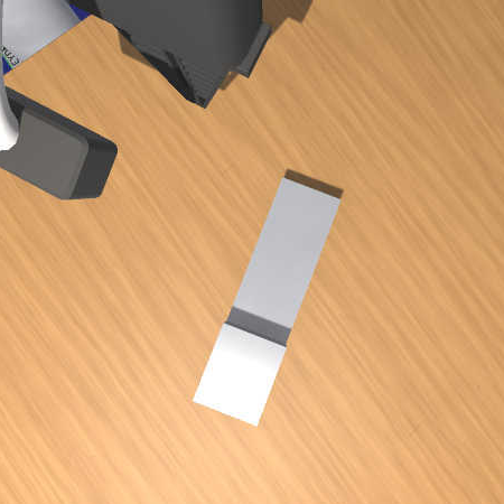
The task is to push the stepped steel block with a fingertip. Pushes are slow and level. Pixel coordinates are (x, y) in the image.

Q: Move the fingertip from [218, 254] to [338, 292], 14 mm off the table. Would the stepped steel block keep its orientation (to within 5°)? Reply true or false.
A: false

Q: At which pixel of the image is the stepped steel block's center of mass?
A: [262, 315]

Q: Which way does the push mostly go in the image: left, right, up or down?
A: right
